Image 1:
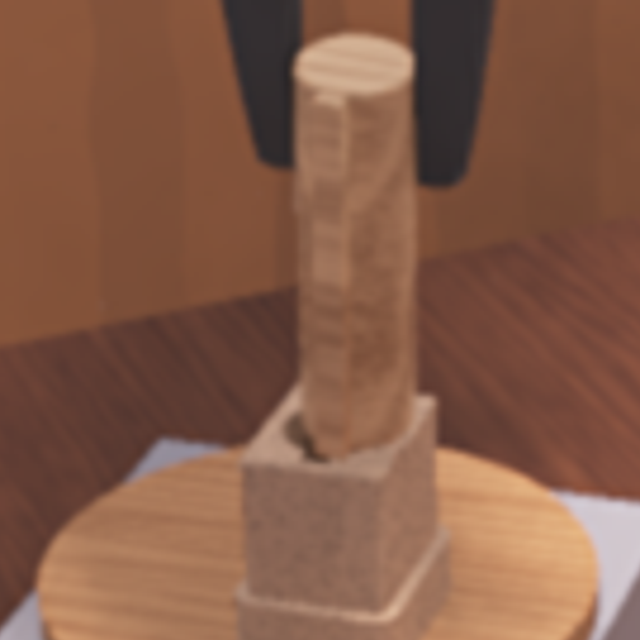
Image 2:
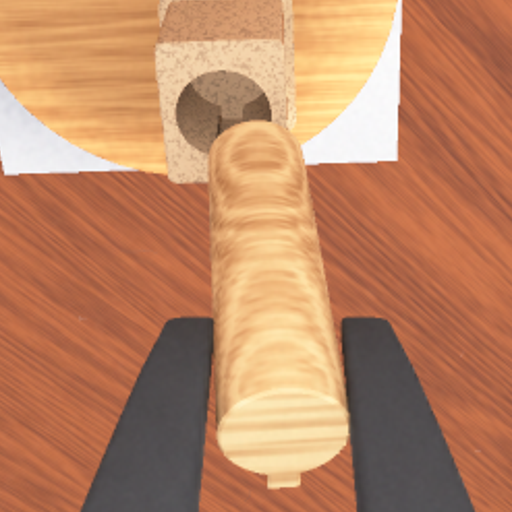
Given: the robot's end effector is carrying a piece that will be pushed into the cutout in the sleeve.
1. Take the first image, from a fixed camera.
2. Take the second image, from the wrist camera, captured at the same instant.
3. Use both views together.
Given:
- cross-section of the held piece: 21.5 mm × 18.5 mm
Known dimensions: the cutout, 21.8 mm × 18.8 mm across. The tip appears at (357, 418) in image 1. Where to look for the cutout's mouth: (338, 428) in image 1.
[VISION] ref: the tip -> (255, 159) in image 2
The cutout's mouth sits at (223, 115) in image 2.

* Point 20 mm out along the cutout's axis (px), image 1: (333, 318)
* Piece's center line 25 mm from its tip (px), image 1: (357, 289)
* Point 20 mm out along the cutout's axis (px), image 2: (217, 163)
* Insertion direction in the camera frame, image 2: [0.00, -0.50, 0.87]
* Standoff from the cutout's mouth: 6.0 mm
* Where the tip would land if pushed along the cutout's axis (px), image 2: (256, 145)
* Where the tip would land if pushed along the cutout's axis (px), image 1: (359, 451)
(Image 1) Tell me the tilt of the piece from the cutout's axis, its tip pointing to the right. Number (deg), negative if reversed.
-1
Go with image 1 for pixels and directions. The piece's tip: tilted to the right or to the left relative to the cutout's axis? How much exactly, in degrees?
1 degree left
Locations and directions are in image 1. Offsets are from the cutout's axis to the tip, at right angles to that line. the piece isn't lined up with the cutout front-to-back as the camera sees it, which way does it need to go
back, away from the camera
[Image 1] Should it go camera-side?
No.
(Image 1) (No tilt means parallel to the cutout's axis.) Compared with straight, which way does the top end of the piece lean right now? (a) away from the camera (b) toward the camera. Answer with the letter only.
b
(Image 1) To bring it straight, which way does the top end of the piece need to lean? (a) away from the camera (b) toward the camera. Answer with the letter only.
a
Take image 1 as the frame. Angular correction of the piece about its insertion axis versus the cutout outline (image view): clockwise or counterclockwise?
counterclockwise
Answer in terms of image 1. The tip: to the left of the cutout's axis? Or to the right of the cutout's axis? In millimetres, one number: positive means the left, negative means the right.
-3.3
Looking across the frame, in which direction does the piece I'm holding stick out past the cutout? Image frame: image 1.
To the right.
